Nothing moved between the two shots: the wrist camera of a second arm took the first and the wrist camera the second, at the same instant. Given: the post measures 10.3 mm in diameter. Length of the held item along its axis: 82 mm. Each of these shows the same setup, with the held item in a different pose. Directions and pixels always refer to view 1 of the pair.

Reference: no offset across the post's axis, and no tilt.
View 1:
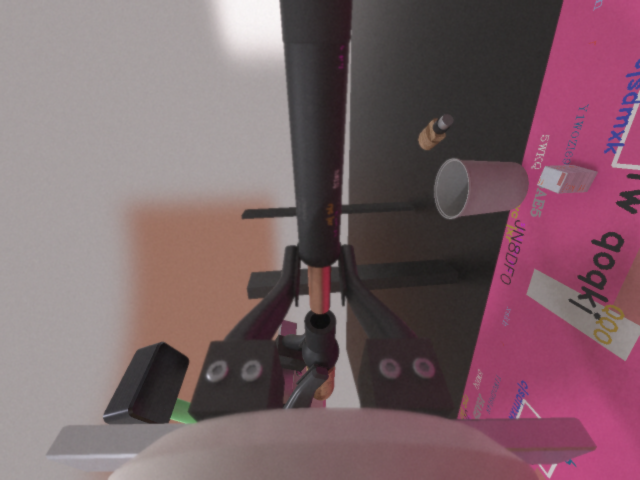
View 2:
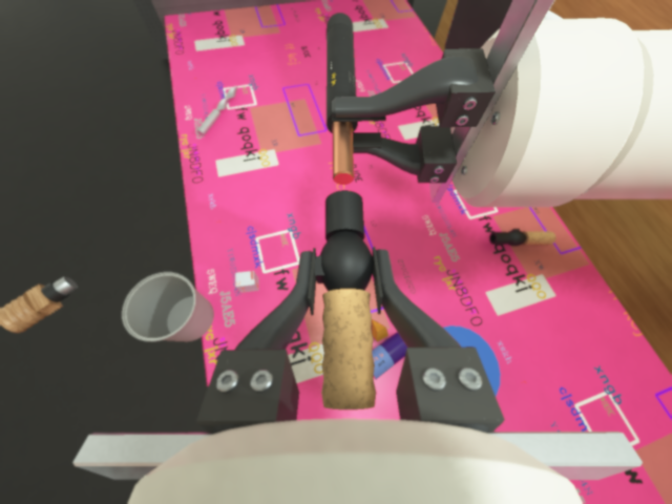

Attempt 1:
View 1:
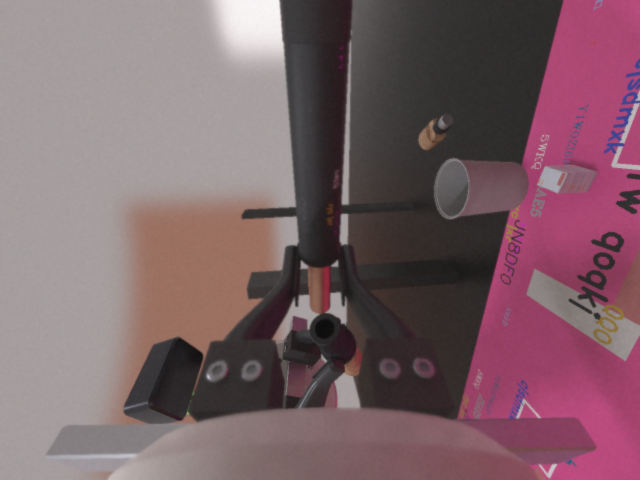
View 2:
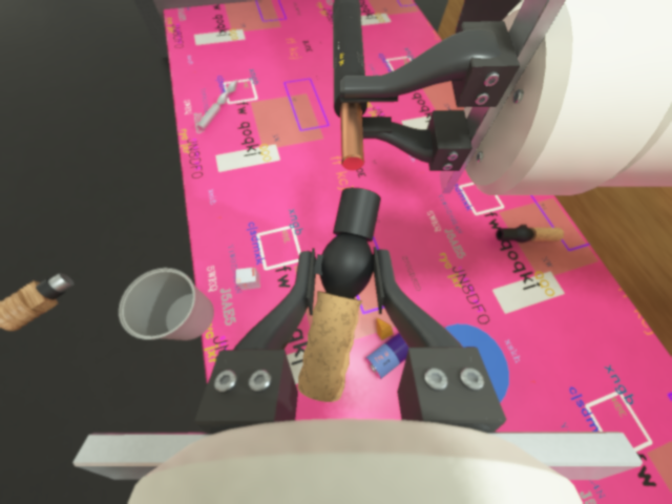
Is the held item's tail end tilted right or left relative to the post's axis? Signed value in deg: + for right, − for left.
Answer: 16

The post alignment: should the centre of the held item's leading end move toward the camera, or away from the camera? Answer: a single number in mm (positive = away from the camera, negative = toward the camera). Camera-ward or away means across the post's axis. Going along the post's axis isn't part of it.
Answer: 3

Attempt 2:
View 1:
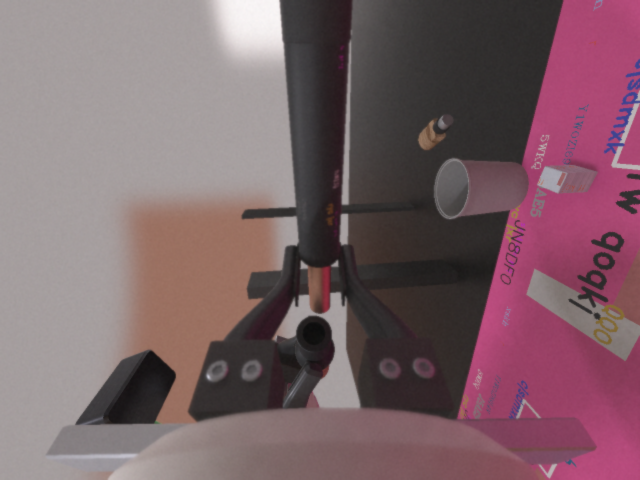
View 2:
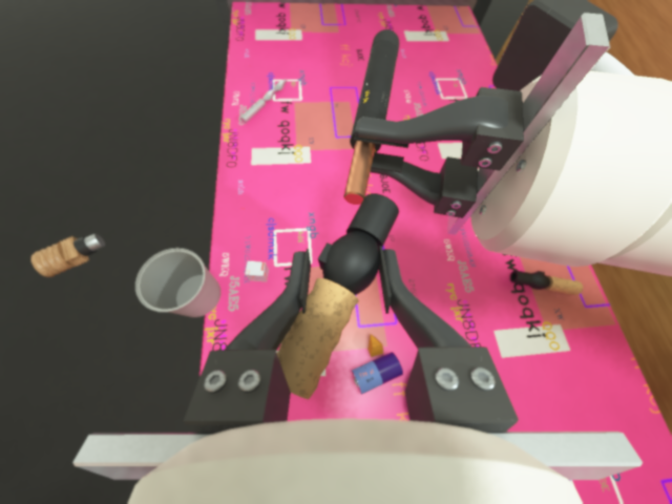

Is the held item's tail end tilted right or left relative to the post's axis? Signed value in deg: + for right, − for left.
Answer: 0

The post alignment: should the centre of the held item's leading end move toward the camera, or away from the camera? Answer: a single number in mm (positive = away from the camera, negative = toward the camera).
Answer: 13

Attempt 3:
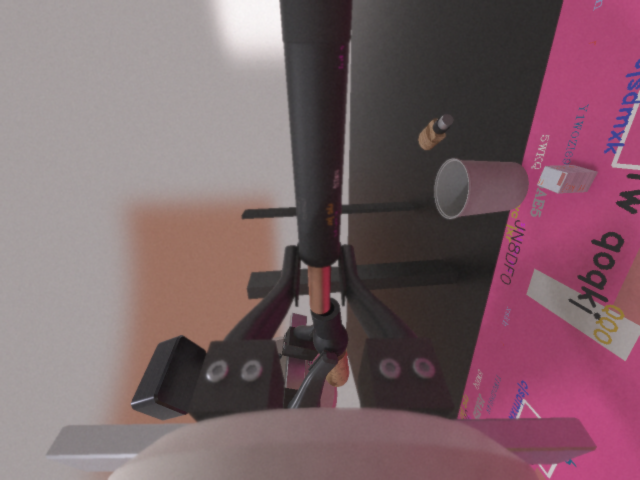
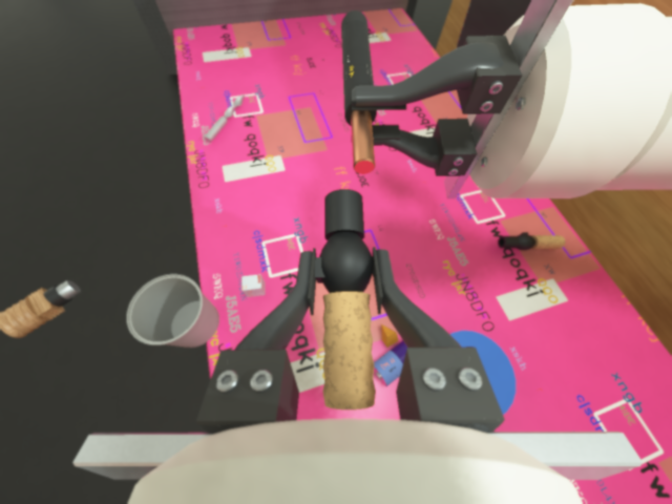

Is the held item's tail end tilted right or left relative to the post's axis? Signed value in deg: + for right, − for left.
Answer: 7

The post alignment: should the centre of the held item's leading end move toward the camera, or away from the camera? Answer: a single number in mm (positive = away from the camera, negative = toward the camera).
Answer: -10

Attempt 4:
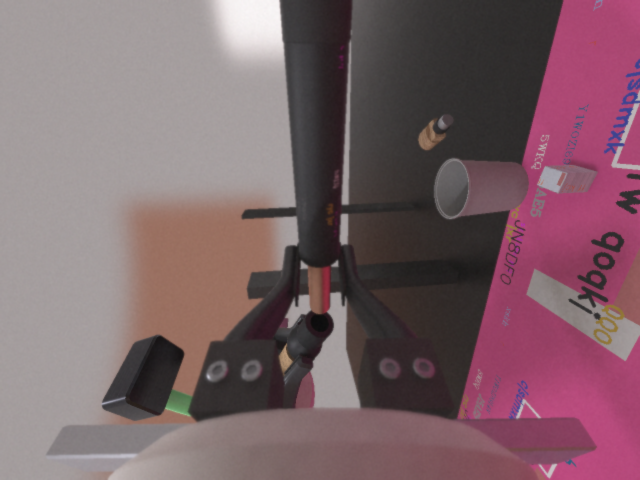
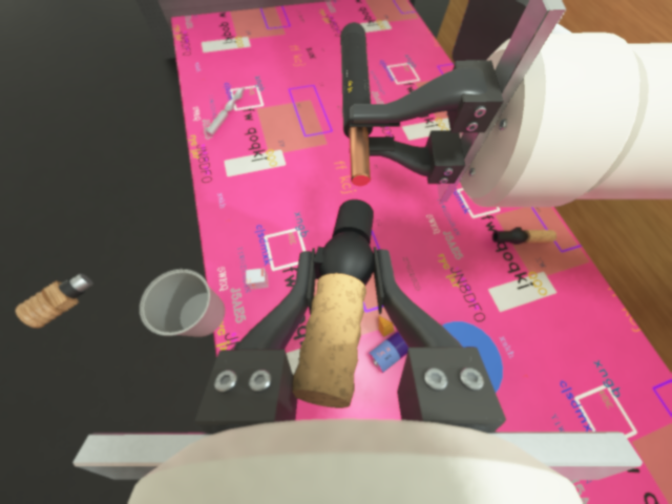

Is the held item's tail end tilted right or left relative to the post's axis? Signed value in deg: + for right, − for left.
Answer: -18

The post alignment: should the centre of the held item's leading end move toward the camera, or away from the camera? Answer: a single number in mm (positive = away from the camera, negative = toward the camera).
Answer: -3
